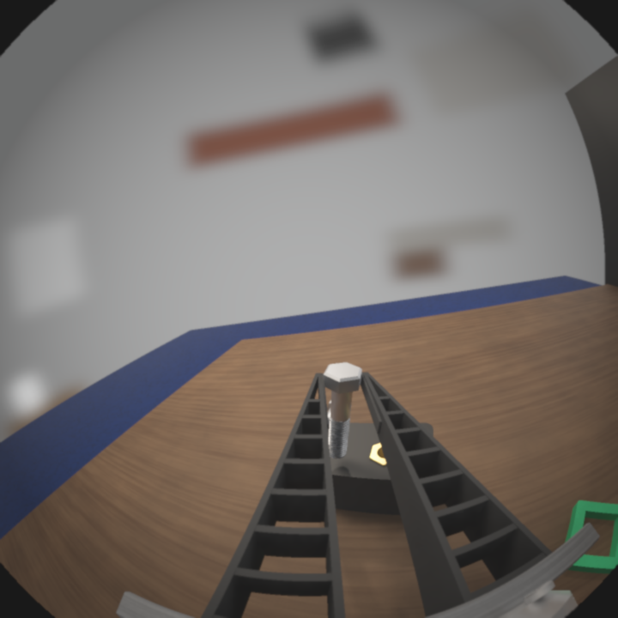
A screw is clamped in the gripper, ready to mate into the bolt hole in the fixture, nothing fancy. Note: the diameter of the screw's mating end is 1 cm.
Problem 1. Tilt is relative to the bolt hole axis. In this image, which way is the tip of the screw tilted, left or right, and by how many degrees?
Left, 12 degrees
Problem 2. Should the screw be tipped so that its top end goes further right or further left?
left
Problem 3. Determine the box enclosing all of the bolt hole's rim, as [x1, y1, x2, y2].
[376, 445, 395, 458]
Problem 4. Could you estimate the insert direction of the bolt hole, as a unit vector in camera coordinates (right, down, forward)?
[0.20, 0.96, 0.21]
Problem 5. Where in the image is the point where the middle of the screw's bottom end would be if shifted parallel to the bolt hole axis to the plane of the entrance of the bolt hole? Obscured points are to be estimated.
(338, 461)
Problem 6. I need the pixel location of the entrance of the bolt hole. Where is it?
(386, 451)
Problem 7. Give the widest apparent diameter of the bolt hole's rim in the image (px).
19
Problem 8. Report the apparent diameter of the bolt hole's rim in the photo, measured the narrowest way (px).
13
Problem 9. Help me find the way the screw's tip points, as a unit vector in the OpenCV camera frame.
[0.00, 0.97, 0.24]
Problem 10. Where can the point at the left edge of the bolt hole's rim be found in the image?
(376, 453)
